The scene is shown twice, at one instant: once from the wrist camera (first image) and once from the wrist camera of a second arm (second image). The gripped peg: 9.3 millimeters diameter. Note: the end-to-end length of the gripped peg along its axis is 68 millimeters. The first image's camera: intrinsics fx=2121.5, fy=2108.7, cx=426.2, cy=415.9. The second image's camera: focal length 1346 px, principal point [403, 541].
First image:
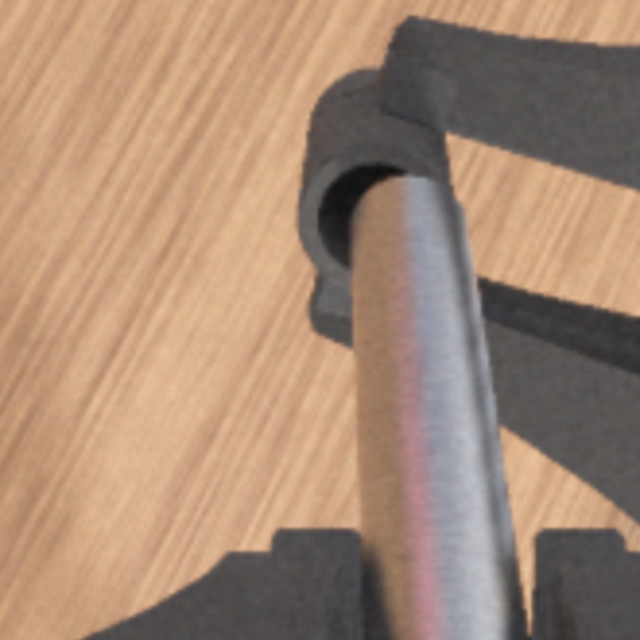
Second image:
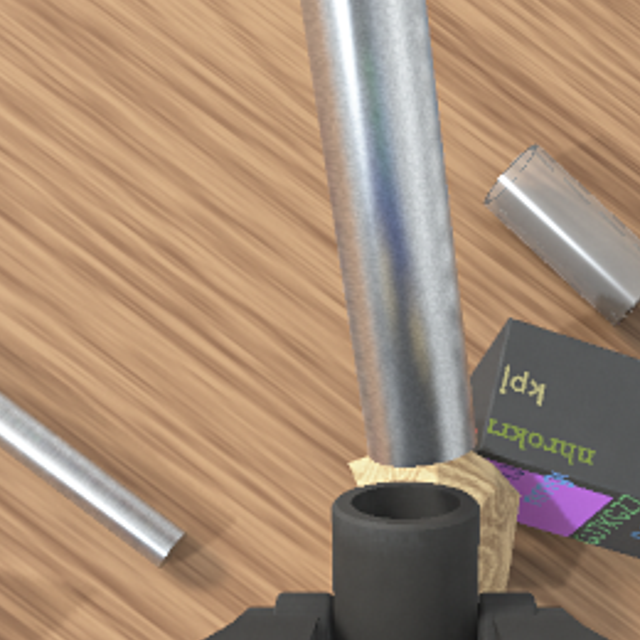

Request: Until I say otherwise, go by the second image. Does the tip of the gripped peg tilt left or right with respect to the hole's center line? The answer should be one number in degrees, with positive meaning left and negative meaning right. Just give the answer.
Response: -8

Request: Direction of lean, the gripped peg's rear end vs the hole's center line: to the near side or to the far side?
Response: near side

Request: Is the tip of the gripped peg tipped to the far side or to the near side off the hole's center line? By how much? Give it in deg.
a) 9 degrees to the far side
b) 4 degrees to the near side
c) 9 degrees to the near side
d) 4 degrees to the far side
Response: d

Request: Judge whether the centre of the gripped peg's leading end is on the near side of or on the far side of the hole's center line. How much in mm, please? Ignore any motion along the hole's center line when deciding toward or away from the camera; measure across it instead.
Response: near side, 2.3 mm

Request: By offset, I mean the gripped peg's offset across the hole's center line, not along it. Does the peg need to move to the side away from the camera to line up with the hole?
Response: Yes

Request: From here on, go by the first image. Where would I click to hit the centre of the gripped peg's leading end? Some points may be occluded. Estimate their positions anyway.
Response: [409, 230]

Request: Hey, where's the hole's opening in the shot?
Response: [376, 220]

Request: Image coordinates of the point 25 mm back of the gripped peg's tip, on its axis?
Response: [422, 378]

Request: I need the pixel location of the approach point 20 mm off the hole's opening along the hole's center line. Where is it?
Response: [376, 293]

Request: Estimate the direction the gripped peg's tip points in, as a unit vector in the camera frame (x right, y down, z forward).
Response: [-0.04, -0.48, 0.87]

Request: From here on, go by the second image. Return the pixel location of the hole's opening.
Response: [405, 501]

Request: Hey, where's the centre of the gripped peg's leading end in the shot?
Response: [422, 447]

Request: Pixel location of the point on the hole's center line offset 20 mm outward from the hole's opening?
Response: [406, 272]

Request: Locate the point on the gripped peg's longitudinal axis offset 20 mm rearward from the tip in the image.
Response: [390, 210]

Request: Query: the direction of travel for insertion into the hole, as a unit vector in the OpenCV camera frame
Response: [0.00, 0.94, 0.34]

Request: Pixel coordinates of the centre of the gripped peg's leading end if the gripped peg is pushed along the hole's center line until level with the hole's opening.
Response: [422, 509]

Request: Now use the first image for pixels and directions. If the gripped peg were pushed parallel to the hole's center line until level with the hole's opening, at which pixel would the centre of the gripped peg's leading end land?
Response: [408, 212]
